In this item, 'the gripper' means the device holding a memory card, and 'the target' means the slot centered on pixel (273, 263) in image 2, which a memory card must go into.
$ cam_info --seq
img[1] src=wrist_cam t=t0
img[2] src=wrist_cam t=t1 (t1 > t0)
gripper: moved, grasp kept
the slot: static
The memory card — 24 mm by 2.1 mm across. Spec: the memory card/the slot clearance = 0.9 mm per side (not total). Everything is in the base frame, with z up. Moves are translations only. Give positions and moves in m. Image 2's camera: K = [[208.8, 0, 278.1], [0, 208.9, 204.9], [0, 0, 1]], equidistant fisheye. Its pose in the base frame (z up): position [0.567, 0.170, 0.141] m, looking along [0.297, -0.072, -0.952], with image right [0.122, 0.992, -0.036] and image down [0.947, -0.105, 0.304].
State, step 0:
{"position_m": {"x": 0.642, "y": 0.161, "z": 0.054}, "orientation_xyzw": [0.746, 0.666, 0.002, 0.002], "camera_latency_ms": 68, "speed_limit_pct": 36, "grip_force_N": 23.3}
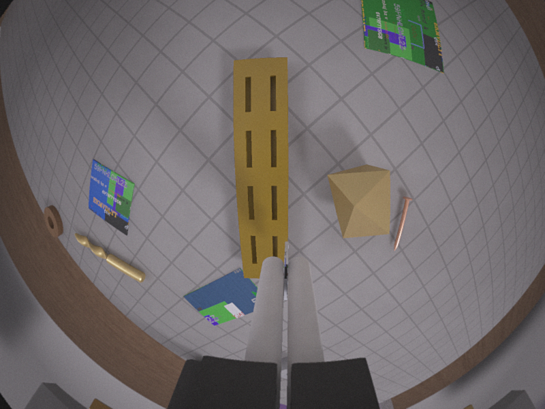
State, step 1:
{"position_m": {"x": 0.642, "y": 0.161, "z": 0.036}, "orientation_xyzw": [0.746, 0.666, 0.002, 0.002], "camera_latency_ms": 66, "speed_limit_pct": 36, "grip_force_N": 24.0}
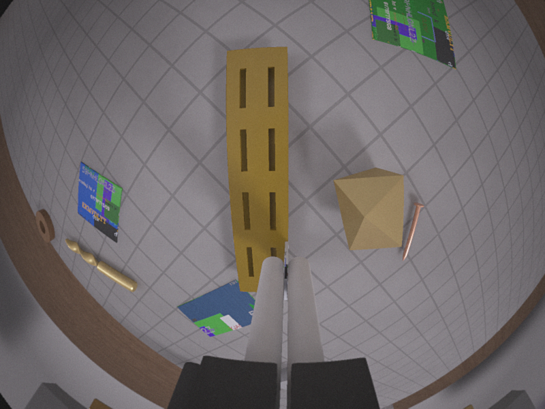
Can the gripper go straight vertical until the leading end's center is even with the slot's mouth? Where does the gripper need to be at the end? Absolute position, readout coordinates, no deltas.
{"x": 0.642, "y": 0.161, "z": 0.035}

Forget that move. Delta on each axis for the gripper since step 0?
{"x": 0.000, "y": 0.000, "z": -0.018}
